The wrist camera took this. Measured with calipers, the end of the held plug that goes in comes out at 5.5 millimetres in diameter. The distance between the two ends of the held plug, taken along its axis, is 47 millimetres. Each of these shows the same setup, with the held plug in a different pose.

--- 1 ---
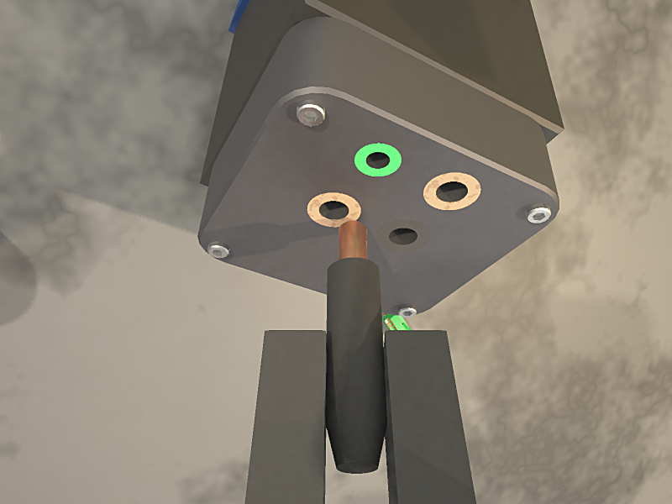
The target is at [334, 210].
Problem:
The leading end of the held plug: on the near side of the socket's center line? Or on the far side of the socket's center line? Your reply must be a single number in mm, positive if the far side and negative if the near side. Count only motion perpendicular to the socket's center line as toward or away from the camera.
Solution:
3.6
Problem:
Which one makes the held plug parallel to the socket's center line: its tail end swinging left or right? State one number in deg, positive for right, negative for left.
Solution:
-2
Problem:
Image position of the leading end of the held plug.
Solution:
[352, 226]

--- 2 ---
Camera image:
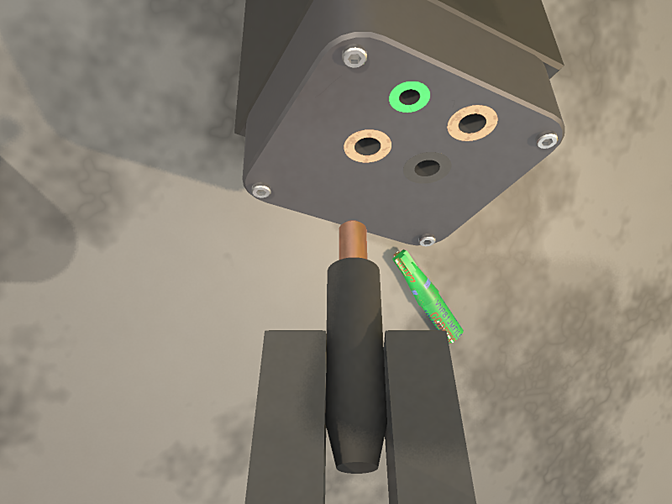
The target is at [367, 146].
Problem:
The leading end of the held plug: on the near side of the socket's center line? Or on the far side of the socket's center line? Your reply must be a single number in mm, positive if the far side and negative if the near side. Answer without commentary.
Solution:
-1.1
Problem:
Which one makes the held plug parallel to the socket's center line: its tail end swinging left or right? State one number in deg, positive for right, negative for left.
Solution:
1
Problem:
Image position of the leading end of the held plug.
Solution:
[352, 226]

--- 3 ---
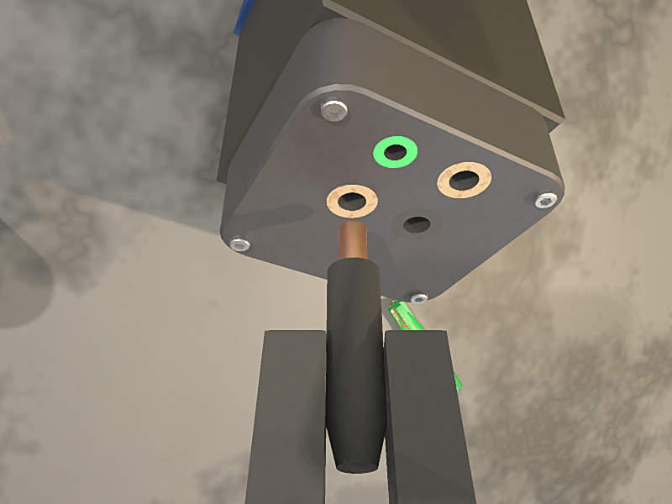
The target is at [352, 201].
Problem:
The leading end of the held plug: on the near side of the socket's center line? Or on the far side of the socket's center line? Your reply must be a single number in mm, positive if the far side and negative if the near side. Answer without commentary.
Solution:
0.0
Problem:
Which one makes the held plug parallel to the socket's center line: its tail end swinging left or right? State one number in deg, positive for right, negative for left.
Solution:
0
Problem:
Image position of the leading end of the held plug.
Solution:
[352, 226]

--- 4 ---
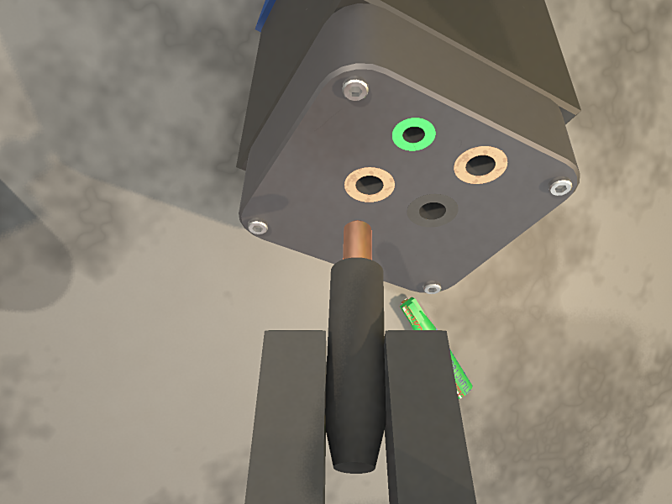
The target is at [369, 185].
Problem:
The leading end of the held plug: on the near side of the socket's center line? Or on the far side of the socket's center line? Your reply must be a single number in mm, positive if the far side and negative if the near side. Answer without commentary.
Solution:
0.4
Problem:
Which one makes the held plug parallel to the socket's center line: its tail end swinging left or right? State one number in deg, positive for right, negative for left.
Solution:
0
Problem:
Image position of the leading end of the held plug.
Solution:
[357, 226]

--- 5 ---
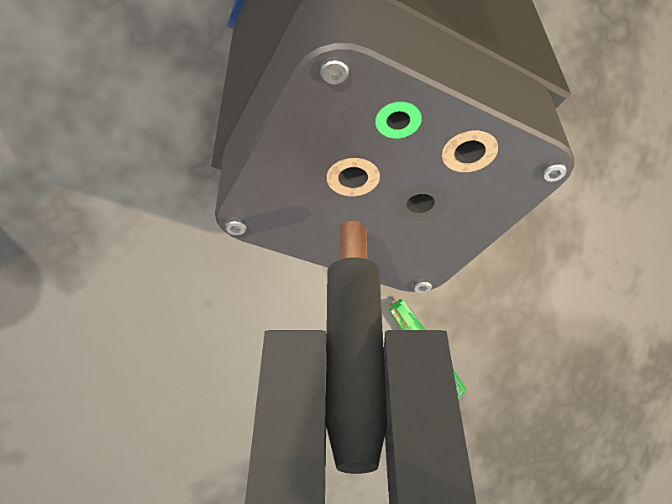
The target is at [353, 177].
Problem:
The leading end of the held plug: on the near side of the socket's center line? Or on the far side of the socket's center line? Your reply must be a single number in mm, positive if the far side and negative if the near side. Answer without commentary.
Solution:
7.0
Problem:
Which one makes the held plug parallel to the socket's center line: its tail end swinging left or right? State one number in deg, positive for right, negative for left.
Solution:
1
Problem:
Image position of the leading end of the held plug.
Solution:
[352, 226]
